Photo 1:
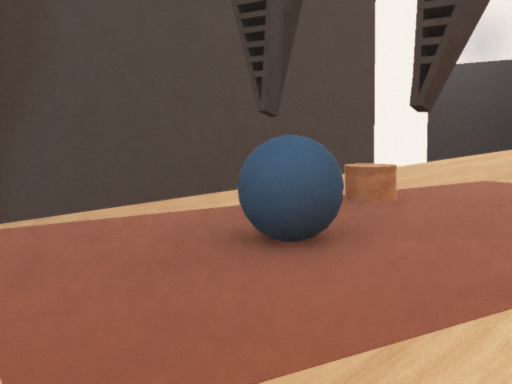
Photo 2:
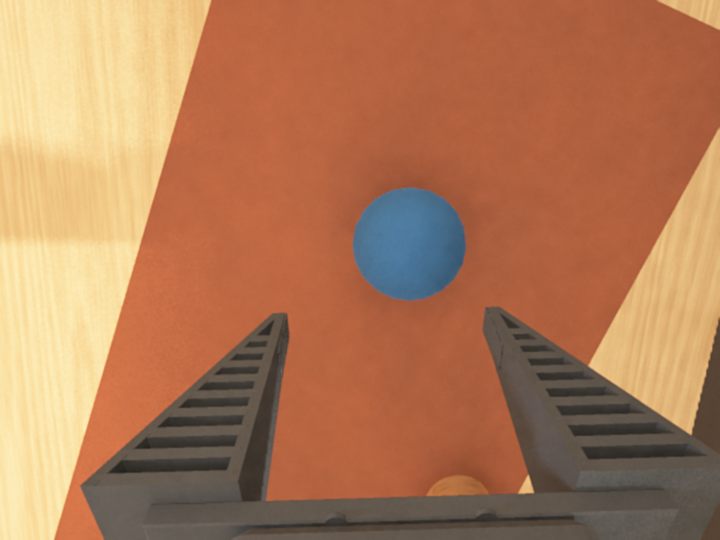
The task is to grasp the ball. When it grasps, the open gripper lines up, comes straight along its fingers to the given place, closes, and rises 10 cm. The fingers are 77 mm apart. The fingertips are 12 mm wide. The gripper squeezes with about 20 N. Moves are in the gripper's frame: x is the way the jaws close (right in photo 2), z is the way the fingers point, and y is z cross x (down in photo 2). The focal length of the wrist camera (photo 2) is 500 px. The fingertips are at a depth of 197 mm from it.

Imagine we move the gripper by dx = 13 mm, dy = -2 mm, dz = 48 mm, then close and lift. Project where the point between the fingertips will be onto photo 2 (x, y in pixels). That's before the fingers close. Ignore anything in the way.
(406, 258)

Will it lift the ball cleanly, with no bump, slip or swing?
Yes.

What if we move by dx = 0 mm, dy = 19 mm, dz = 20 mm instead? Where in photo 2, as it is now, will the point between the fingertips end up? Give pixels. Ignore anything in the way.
(383, 331)

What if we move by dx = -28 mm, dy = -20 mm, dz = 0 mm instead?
(312, 280)
